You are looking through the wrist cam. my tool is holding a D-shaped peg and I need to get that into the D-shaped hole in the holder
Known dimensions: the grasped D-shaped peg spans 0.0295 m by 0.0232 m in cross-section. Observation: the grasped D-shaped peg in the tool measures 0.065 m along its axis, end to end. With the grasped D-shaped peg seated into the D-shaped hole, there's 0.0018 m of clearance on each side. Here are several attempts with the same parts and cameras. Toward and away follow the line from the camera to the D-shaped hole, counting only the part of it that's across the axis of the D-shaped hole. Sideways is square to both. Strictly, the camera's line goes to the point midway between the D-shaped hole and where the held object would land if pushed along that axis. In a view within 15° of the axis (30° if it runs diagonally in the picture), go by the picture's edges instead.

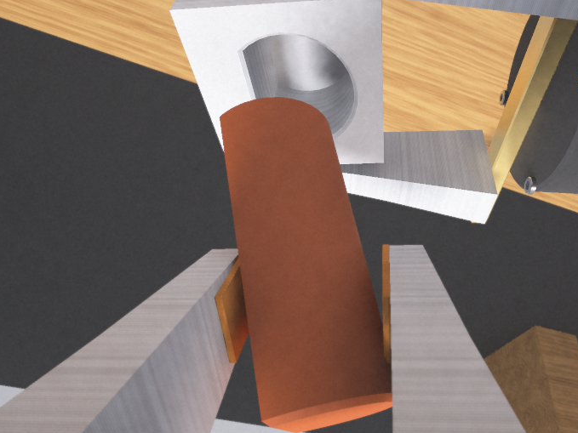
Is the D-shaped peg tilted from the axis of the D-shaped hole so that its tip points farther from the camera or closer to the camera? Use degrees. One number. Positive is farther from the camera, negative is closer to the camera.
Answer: -7

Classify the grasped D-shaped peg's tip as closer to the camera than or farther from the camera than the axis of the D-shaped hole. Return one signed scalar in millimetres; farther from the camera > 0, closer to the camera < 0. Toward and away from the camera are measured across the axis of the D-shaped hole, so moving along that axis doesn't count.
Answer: -0.3
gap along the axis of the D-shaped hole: 18.9 mm

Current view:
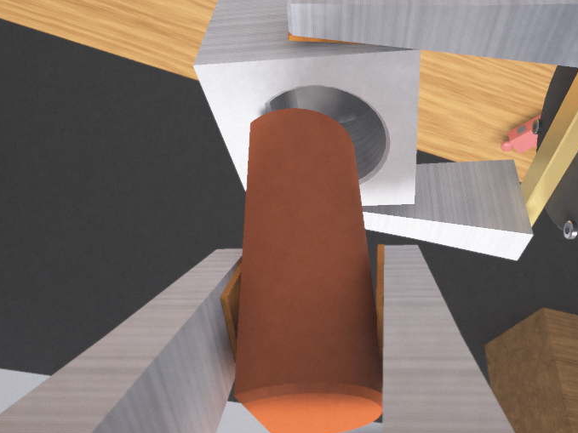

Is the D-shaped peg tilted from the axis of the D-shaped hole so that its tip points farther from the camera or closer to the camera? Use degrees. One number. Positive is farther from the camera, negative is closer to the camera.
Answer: 2

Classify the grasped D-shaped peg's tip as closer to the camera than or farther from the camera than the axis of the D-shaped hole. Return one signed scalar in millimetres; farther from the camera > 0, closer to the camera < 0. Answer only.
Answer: 2.0
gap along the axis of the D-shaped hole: 2.2 mm

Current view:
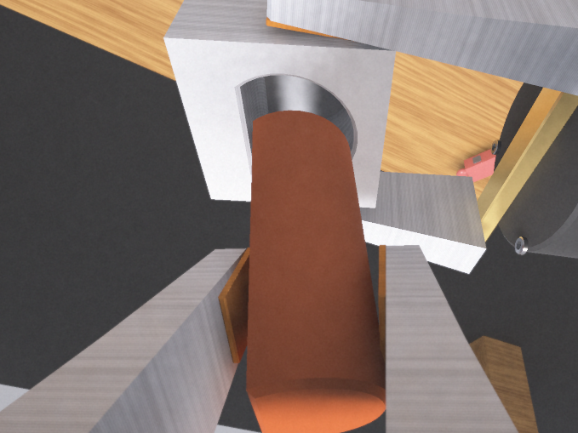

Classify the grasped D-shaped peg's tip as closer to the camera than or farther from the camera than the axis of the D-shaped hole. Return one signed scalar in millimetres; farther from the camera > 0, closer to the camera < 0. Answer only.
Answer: 3.5
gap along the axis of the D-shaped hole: 2.6 mm

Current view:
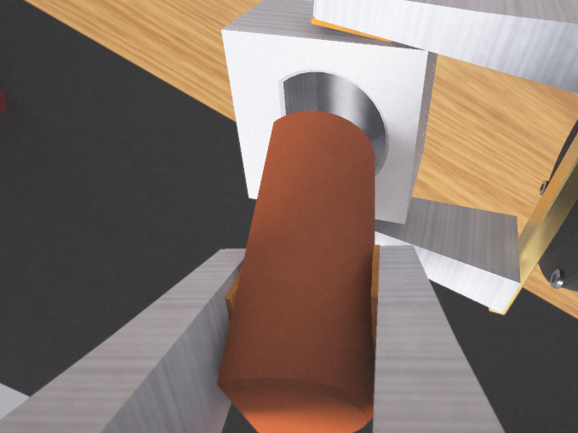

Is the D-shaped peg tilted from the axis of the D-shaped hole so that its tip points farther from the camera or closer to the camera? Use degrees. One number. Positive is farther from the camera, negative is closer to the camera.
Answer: -4

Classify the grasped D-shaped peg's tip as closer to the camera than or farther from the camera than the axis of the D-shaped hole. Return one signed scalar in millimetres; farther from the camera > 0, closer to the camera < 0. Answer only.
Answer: 1.9
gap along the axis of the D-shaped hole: 6.2 mm

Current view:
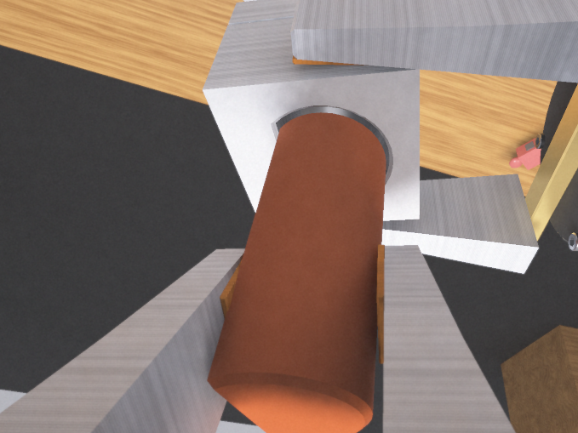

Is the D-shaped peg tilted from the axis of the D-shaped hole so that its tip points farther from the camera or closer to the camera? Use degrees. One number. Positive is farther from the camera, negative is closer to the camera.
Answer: 1

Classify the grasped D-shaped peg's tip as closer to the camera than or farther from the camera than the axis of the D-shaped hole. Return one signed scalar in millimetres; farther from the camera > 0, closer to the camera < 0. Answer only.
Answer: -2.1
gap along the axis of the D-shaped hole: 0.8 mm

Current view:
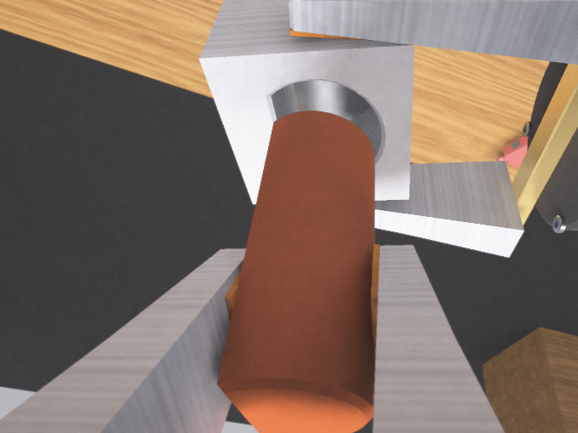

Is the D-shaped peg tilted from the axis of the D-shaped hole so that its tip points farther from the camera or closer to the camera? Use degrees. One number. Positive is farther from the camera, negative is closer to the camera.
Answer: 0

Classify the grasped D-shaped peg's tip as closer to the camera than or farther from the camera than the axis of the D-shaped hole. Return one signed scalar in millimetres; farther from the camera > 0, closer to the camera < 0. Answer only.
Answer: 0.0
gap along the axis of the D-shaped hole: 7.0 mm
